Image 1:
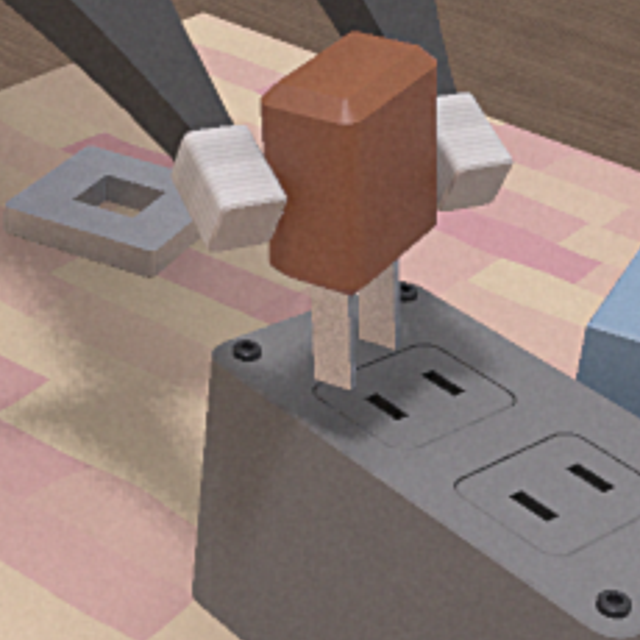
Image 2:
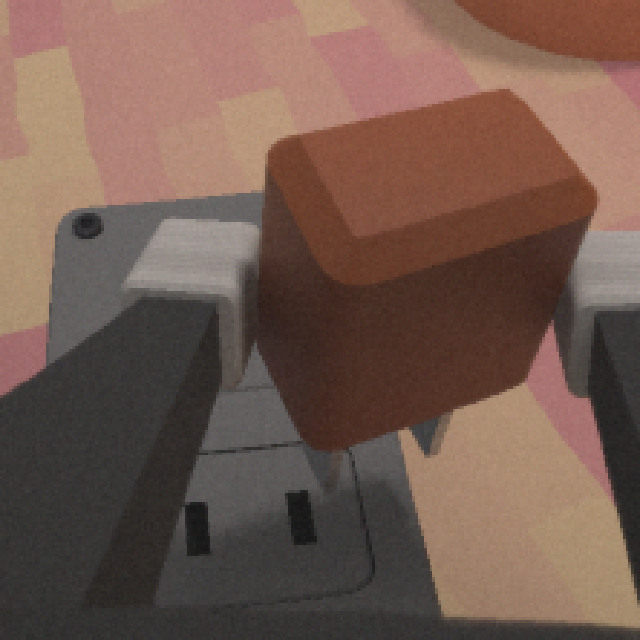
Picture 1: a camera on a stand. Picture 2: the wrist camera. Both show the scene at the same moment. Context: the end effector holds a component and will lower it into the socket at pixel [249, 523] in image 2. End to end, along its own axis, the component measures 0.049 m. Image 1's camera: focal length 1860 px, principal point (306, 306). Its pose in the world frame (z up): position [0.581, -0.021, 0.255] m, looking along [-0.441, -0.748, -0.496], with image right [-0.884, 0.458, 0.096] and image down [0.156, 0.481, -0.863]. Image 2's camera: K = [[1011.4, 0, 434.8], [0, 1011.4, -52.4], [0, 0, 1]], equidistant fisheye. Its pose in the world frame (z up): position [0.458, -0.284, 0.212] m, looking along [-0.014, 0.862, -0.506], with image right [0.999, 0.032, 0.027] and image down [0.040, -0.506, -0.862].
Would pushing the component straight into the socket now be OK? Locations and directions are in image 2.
No. Swing the component's top 7° left and 4° farther from the camera, pivoting on its tip. Turn it 15° clockwise, as seen from its top. Move the component 15.2 mm left and 1.3 mm closer to the camera. Then push it straight in.
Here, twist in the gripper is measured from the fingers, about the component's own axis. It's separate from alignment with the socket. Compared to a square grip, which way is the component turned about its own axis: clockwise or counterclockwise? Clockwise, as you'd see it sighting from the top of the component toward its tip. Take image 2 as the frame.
Counterclockwise
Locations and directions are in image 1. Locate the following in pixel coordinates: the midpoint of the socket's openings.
(415, 394)
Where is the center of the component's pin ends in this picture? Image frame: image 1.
(357, 363)
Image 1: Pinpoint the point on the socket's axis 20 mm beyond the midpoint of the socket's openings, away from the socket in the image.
(431, 285)
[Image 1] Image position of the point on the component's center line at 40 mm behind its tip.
(351, 124)
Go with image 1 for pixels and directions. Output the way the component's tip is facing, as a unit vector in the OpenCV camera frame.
[0.04, 0.85, 0.52]
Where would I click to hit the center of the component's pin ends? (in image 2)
(369, 454)
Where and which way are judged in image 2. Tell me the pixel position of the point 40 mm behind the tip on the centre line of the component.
(422, 232)
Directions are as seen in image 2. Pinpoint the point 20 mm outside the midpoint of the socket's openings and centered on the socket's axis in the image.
(228, 439)
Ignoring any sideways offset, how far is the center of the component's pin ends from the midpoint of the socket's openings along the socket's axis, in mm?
11.6 mm
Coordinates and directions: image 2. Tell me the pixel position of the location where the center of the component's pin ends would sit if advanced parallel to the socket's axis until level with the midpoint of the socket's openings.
(371, 500)
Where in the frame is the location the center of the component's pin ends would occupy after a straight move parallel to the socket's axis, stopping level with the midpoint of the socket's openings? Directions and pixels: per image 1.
(349, 427)
